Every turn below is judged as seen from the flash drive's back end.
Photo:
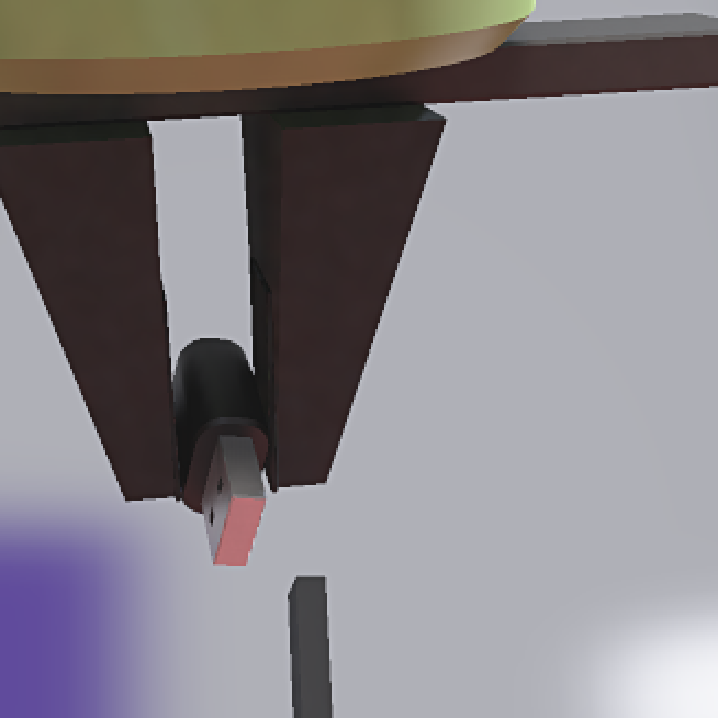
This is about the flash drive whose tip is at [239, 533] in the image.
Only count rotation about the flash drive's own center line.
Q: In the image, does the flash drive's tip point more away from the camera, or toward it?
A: Toward

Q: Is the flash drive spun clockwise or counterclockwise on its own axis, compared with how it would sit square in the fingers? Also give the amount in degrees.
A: Counterclockwise, 13°
